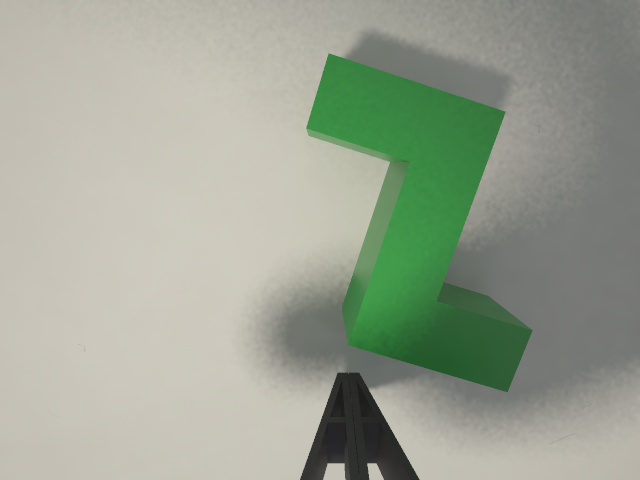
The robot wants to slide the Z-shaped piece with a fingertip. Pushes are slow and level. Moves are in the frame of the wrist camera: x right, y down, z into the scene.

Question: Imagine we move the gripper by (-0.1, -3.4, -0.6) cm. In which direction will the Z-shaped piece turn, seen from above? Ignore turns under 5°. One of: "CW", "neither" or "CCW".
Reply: CW
